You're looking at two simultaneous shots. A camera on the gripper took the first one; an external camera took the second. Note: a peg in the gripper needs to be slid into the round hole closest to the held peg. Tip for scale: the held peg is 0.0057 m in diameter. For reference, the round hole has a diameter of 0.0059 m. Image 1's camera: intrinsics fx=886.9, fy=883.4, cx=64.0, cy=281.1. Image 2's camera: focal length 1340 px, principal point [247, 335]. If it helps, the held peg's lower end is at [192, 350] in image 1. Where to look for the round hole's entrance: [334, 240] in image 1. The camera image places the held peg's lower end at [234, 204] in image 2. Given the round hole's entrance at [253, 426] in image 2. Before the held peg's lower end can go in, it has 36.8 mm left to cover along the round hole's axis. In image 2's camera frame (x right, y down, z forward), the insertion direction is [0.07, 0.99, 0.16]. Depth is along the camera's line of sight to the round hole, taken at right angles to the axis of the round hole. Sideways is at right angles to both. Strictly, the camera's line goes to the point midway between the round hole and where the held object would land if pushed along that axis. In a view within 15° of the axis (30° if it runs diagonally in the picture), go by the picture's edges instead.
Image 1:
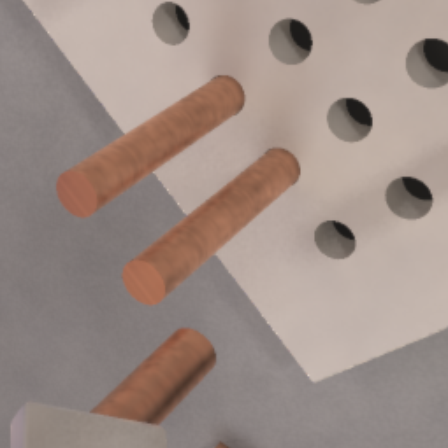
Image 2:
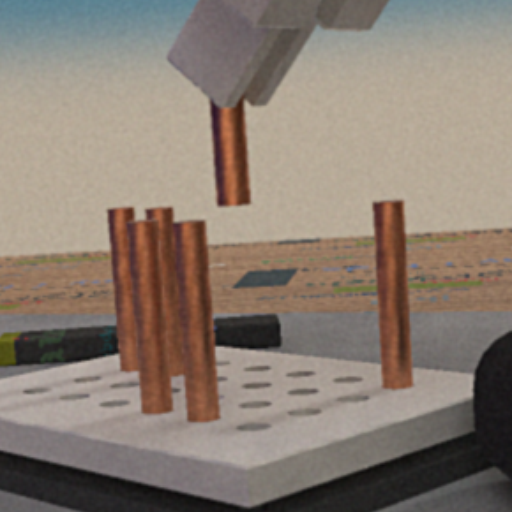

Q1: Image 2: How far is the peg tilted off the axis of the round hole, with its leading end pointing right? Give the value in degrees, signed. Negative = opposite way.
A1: 0.0

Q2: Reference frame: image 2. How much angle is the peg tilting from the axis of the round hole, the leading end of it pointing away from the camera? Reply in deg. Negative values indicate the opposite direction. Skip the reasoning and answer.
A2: 0.0

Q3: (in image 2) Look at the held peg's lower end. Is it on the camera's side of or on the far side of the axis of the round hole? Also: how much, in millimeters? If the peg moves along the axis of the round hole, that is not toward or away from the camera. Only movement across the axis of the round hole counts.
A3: far side, 4 mm
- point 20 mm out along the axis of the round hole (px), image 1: [268, 310]
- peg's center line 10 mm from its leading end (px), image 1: [142, 401]
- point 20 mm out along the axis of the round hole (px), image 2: [245, 308]
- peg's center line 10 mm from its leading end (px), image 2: [229, 144]
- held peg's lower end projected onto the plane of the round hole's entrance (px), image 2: [249, 421]
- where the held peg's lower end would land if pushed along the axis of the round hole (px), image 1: [331, 211]
